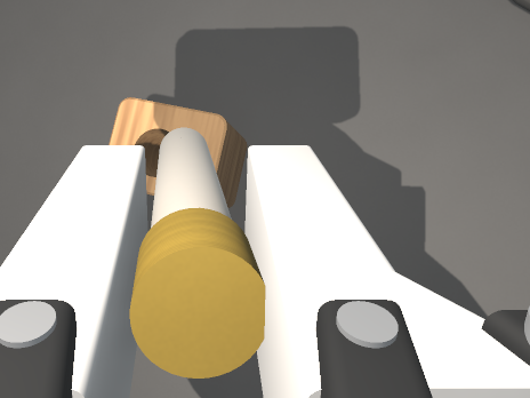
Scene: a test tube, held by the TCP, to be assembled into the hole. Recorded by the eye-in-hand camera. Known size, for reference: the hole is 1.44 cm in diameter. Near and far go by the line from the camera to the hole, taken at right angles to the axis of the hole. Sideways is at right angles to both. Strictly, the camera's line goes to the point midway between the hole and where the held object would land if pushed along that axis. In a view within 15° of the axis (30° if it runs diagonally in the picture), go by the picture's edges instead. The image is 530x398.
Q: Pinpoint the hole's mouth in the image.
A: (156, 152)
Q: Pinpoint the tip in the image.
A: (183, 150)
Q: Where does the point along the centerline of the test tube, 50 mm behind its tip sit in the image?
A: (189, 207)
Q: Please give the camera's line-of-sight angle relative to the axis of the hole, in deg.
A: 19°
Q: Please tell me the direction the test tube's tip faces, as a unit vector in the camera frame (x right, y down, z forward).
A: [-0.05, -0.15, 0.99]
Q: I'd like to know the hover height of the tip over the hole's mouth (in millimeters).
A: 2.8 mm
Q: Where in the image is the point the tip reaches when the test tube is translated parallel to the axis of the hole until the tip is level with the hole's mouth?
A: (186, 151)
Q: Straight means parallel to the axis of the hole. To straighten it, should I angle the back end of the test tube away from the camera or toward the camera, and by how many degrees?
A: Away from the camera, 23 degrees
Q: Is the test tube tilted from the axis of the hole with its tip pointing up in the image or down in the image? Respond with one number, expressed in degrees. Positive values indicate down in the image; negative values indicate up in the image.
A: -12
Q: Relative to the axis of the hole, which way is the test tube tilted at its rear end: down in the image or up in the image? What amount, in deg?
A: down, 12°
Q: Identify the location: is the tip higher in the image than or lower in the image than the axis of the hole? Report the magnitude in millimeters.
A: higher, 3.7 mm
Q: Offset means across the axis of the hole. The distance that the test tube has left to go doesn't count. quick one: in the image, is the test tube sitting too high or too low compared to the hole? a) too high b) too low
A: a
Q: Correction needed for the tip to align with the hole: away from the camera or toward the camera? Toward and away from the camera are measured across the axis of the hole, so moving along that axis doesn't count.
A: away
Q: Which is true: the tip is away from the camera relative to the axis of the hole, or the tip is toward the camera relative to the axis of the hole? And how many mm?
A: toward, 8.4 mm
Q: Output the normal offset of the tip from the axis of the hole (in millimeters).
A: 9.2 mm
